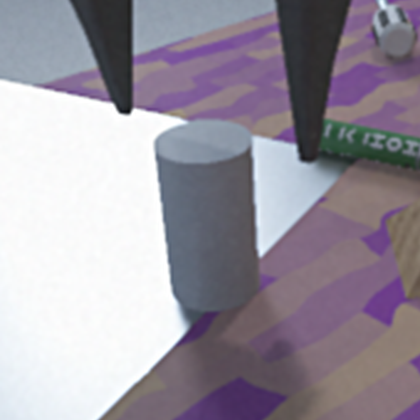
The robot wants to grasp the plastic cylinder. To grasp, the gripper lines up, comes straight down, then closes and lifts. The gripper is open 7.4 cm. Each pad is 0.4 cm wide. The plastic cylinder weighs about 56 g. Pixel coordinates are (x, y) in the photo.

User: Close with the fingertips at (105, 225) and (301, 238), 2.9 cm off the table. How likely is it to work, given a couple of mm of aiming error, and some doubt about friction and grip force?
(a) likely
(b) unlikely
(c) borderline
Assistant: a
